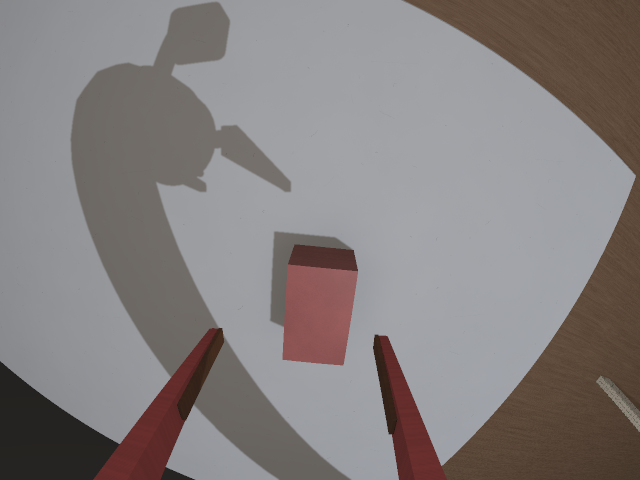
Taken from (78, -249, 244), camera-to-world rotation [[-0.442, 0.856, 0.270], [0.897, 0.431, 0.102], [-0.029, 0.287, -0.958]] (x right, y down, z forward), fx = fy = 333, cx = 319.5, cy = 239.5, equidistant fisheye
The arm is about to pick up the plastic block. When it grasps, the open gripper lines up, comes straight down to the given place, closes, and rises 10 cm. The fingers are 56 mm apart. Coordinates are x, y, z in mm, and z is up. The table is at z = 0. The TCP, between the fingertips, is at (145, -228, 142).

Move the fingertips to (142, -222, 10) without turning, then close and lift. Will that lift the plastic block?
No

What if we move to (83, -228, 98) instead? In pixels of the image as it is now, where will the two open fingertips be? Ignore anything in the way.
(302, 172) and (427, 177)

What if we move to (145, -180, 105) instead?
(336, 332) and (444, 332)

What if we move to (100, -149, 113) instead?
(442, 290) and (540, 287)

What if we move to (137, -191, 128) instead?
(322, 339) and (450, 338)
